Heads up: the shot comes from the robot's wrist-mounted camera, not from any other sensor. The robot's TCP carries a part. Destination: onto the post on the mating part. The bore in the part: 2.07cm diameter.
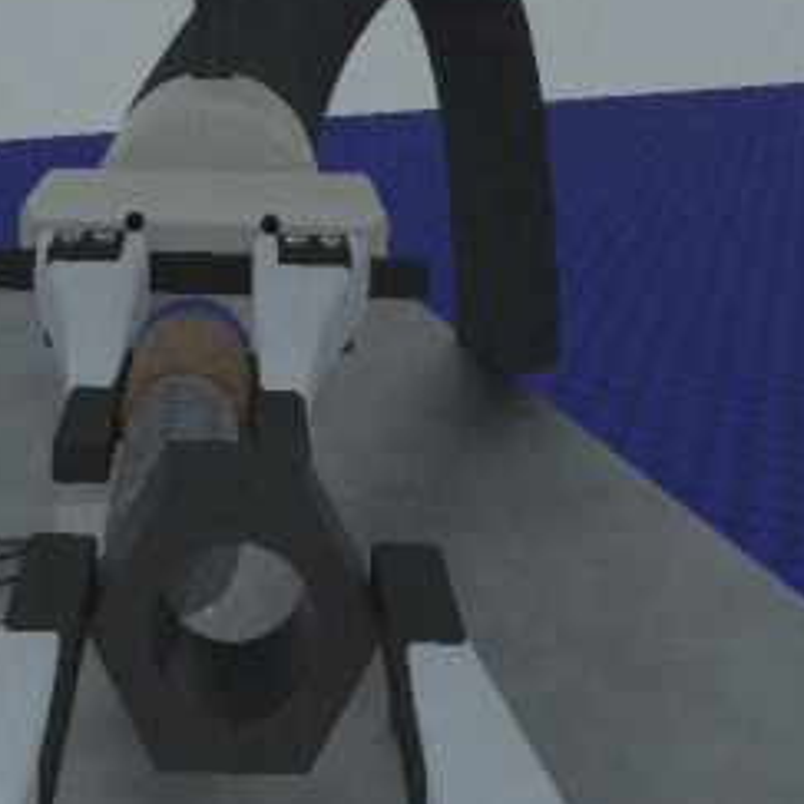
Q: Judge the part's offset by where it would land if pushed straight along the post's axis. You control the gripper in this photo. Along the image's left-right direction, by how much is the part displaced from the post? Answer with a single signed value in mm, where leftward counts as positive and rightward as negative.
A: -8.6 mm
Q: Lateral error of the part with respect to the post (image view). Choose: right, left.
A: Right
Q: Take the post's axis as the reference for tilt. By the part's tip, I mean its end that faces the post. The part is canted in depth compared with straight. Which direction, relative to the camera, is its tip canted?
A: Away from the camera
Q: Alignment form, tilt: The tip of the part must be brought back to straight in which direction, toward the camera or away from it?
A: The tip must be brought back 4.5° toward the camera.
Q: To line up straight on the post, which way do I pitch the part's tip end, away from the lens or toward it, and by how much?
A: Toward the lens, 4.5°
